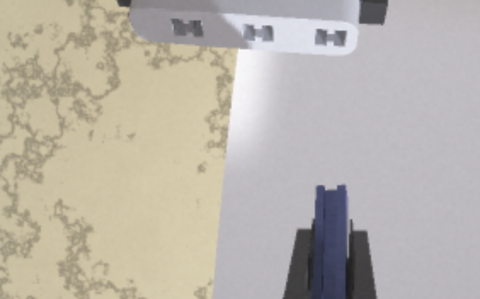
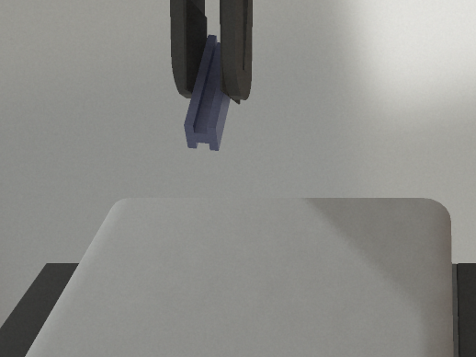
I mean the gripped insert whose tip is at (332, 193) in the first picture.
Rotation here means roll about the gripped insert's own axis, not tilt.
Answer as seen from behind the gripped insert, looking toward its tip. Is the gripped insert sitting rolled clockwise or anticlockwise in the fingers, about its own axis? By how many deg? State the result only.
Anticlockwise, 7 degrees
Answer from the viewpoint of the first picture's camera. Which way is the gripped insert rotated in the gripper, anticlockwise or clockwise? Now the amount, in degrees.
Anticlockwise, 7 degrees
